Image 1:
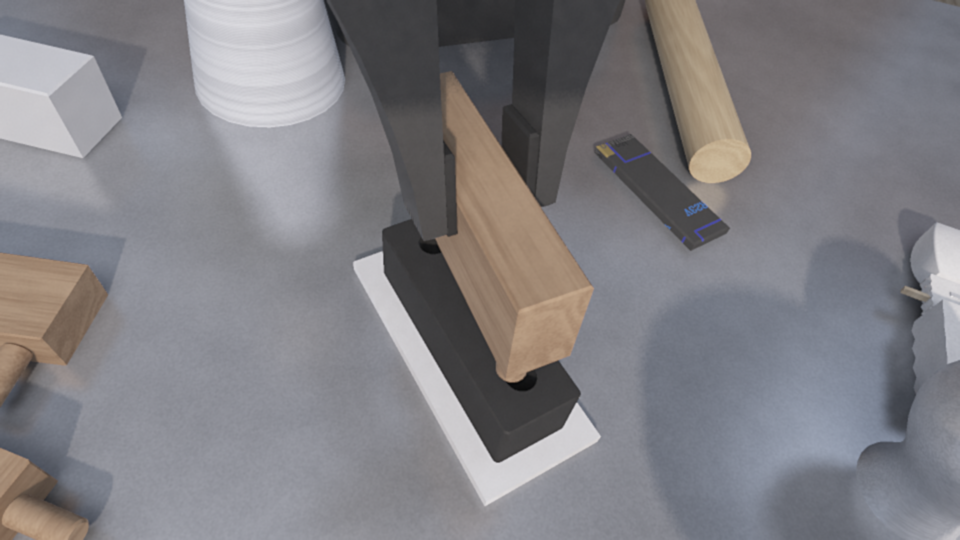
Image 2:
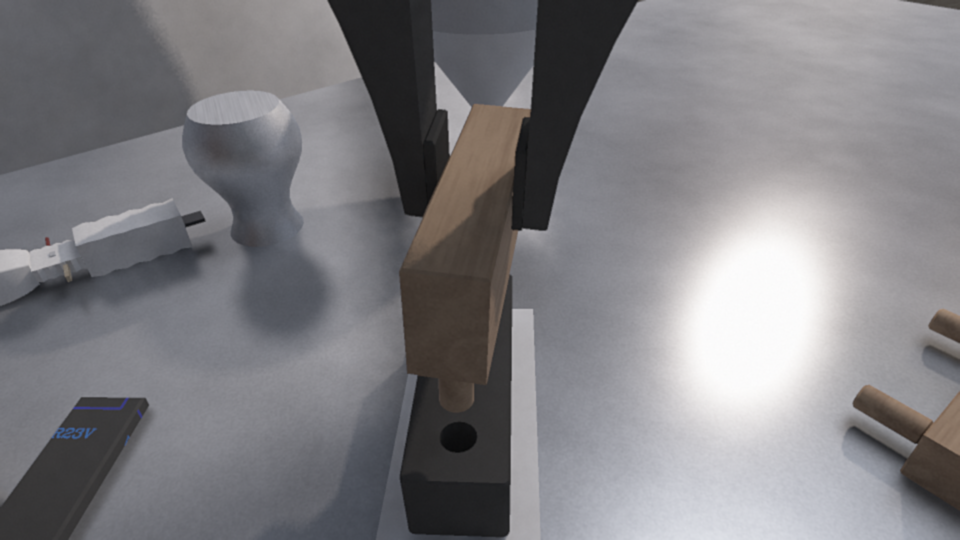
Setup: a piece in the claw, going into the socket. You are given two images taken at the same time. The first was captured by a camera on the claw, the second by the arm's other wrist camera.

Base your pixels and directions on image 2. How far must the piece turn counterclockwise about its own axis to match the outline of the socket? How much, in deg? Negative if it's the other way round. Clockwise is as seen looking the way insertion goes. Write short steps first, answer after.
Across its leading end, its midline runs from [461, 321] to [490, 325]
Matched to the socket, that would run from [461, 322] to [490, 323]
So it's rolled about 7° clockwise
Answer: 7

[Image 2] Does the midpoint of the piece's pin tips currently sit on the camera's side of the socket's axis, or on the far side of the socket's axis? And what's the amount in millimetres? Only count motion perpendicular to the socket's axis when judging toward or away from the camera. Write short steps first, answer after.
Image 2: leading end at [476, 323], socket at [465, 357]
Image 1: leading end at [471, 290], socket at [473, 305]
Let g be the gap along the axis, d the offset away from image 2's camera, and s the offset to the right in image 2
s ≈ 2.5 mm
In image 2 it looks 7.1 mm out along the axis: 0.7 g + 0.71 d - 0.01 s = 7.1
In image 1 it looks 3.1 mm out along the axis: 0.56 g - 0.61 d - 0.56 s = 3.1
Solving: g = 9.1 mm, d = 1.0 mm
Answer: 1.0 mm to the far side

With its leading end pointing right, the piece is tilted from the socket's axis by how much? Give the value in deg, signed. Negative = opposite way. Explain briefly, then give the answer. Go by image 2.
Leading end at [476, 323]
30 mm back along its center line: [479, 201]
If it were straight, that would be at [471, 199]
The difference has a component of 7.1 px right
At about 5.56 px/mm, that's 7.1 / 5.56 = 1.3 mm
Its back end leans asin(1.3 / 30) = 2° that way, so its leading end points left
Answer: -2

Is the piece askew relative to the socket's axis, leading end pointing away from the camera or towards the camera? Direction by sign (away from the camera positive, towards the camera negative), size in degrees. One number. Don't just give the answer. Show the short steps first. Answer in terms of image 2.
If it were straight, the piece would be seen about 48° from end-on
It's seen about 46° from end-on
Its back end leans 48 - 46 = 2° towards the camera, so its leading end points away from the camera
Answer: 2

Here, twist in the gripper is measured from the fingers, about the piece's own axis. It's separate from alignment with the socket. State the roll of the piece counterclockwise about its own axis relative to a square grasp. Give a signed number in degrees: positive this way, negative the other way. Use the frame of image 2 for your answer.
0

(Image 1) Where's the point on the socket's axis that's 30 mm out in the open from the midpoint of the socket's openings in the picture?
[488, 220]

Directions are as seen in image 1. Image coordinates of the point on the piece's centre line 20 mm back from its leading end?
[475, 231]

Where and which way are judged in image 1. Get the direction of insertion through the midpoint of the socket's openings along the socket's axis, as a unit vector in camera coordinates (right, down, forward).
[-0.10, 0.60, 0.79]

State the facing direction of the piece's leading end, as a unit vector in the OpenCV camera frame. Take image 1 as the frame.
[-0.05, 0.60, 0.80]

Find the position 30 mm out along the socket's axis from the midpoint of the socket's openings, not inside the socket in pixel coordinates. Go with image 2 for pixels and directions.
[460, 244]

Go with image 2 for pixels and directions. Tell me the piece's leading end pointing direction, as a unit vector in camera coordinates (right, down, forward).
[-0.02, 0.78, 0.62]

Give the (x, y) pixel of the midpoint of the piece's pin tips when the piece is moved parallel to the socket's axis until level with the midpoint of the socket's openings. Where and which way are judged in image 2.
[477, 354]

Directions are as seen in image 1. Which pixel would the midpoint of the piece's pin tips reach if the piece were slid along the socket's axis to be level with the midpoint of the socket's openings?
[467, 312]

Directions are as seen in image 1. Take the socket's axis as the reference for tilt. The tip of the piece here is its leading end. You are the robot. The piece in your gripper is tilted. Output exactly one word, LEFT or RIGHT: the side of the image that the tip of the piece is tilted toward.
RIGHT

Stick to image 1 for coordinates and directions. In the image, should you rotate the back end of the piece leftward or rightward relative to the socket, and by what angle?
Rightward, 3°
